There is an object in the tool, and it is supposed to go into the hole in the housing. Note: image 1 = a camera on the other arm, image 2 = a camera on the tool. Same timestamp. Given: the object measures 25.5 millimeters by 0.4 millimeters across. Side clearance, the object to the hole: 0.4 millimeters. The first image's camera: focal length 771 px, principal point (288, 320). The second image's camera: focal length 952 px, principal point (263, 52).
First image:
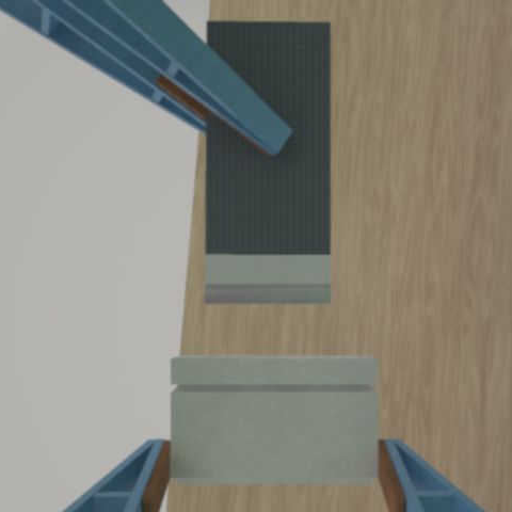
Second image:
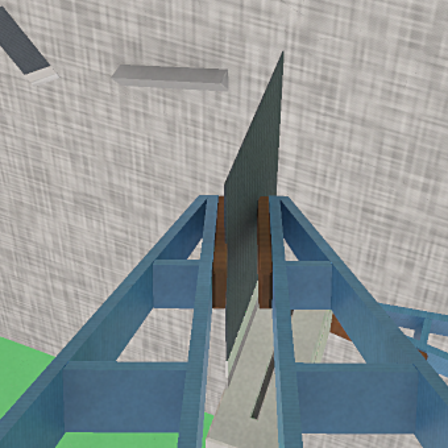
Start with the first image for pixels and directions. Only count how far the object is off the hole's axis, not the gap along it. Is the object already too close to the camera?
No

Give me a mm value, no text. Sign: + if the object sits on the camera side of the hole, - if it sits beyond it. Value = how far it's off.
-4.8

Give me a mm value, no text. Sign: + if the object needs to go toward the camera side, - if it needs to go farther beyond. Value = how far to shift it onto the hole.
4.8

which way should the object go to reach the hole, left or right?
right

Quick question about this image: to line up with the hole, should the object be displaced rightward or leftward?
It should be displaced rightward.
